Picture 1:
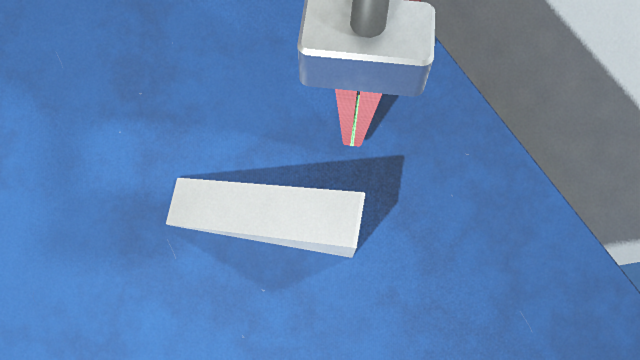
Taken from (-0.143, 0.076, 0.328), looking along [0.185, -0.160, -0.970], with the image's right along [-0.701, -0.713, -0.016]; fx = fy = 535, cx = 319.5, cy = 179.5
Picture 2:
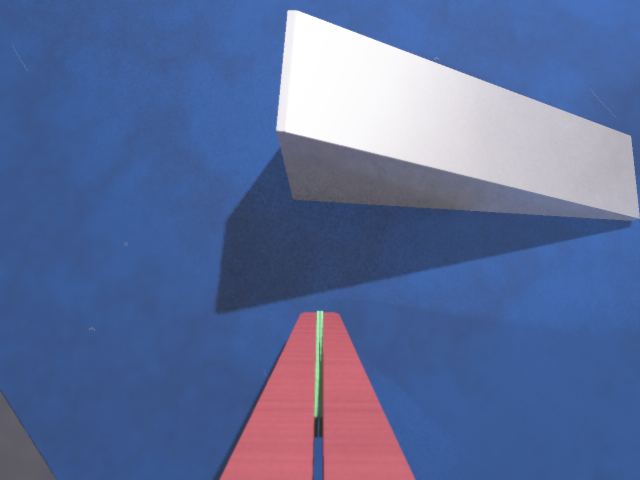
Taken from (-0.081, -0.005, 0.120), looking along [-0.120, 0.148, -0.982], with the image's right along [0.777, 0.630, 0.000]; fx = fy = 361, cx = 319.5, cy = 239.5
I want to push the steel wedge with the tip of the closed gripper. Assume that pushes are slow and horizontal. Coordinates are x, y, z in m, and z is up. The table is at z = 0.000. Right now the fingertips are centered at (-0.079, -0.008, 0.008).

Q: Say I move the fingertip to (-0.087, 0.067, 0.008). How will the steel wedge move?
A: It slides along with almost no turn.

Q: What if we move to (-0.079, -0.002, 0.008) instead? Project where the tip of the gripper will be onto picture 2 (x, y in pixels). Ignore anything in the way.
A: (332, 303)

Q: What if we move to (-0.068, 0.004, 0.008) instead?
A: (374, 312)

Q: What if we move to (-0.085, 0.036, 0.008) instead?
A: (390, 200)

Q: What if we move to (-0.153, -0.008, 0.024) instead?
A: (117, 152)
